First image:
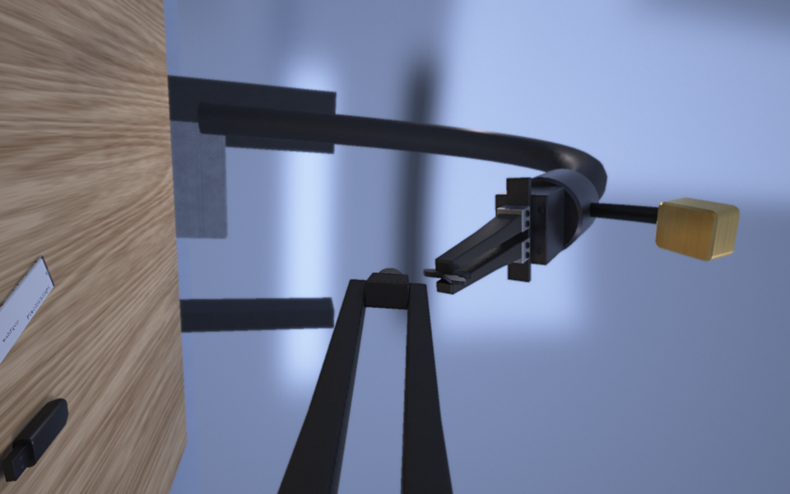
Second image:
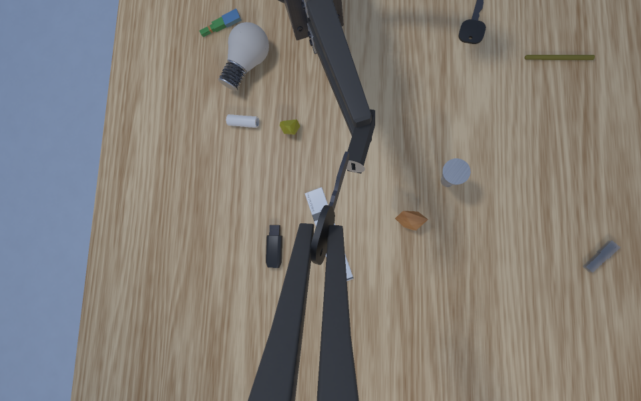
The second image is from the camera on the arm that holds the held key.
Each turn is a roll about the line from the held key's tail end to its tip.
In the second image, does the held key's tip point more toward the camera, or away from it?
away
